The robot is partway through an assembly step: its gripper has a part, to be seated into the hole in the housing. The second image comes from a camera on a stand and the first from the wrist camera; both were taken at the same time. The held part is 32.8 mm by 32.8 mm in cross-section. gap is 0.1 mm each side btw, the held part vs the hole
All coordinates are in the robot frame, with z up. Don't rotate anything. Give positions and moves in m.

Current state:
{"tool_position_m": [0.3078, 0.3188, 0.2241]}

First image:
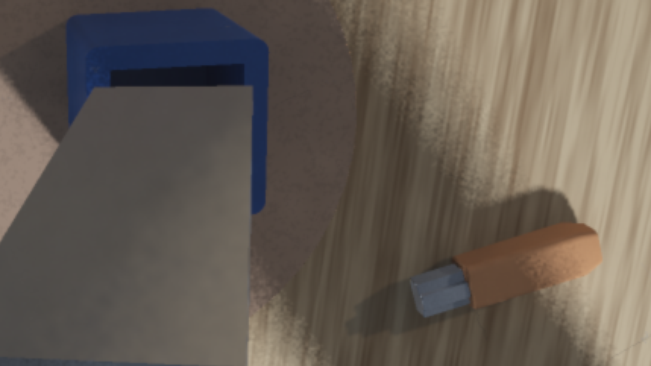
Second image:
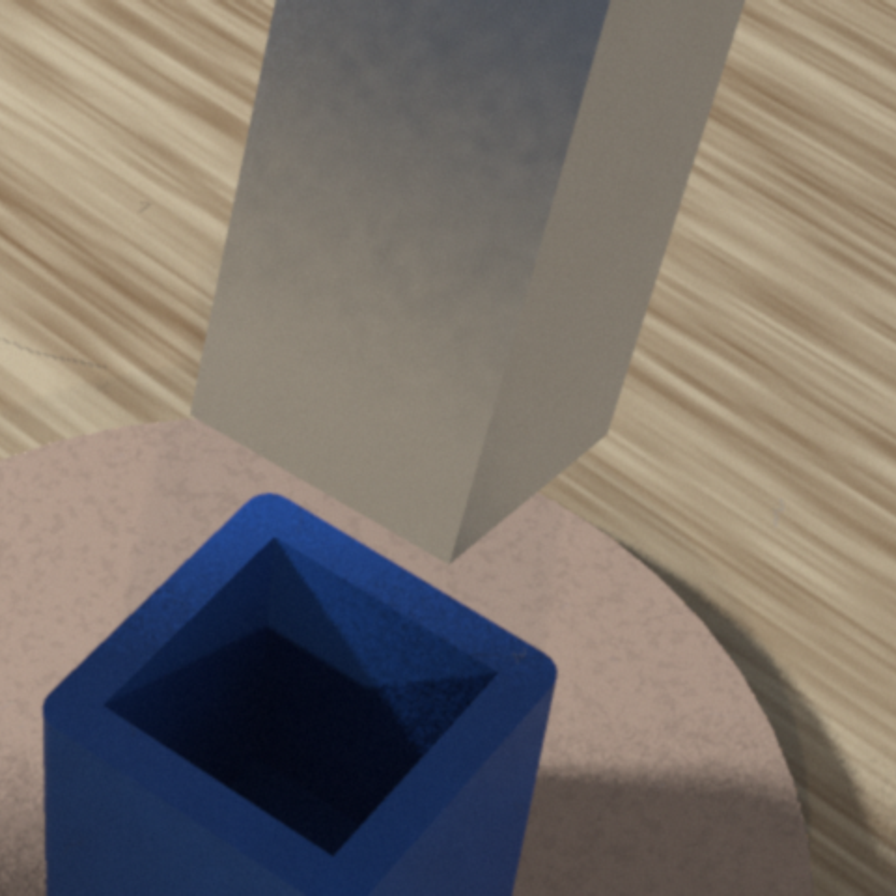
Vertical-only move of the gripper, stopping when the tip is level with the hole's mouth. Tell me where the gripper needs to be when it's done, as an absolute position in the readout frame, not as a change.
[0.3078, 0.3188, 0.1824]

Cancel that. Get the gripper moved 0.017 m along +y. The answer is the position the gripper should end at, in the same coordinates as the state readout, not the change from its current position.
[0.3078, 0.3358, 0.2241]
